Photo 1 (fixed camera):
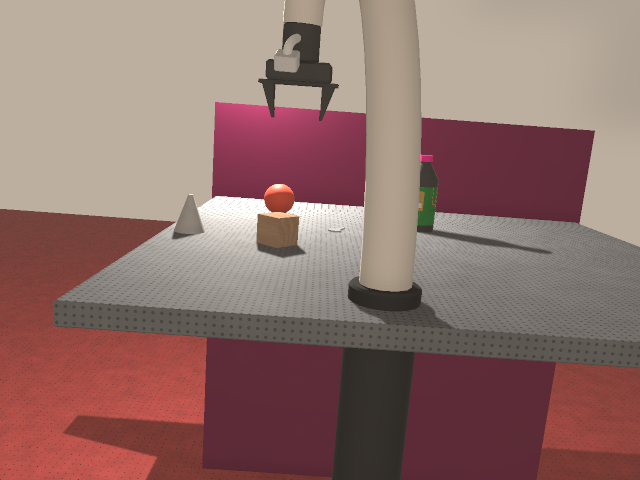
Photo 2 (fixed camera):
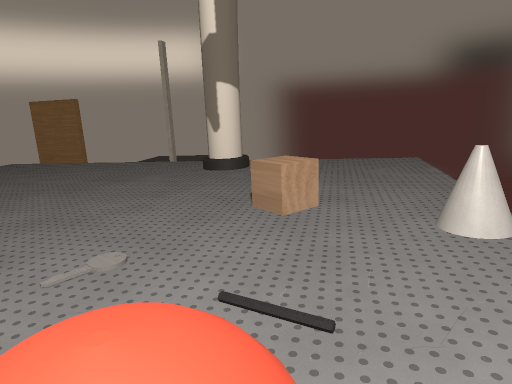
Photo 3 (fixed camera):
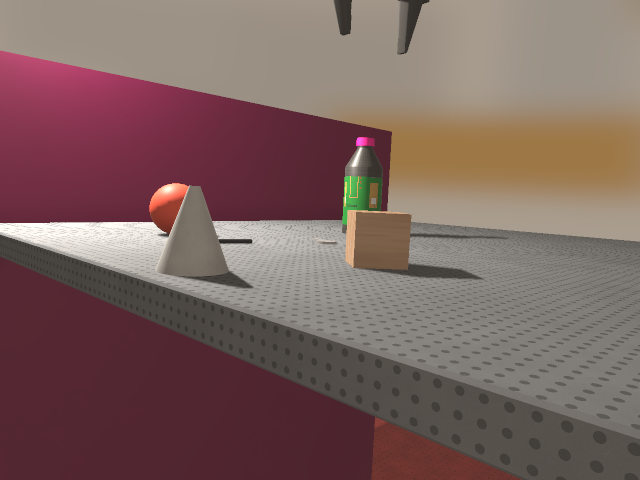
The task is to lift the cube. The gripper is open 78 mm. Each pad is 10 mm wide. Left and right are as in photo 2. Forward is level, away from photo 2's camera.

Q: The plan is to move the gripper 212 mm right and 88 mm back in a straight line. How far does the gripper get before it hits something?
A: All the way
